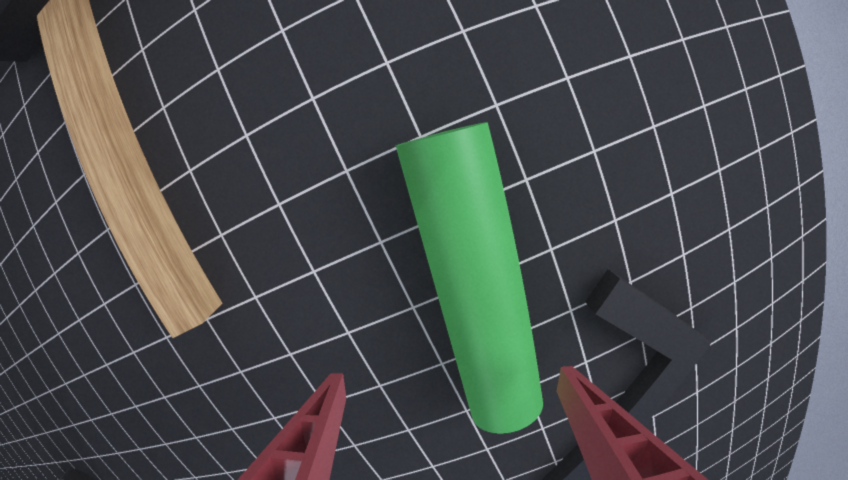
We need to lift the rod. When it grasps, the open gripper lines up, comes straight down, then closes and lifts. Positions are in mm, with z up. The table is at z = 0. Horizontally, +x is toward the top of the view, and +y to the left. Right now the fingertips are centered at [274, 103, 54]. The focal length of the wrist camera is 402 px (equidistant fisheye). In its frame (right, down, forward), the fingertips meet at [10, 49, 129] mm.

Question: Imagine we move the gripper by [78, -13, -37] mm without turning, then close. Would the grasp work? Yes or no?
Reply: Yes
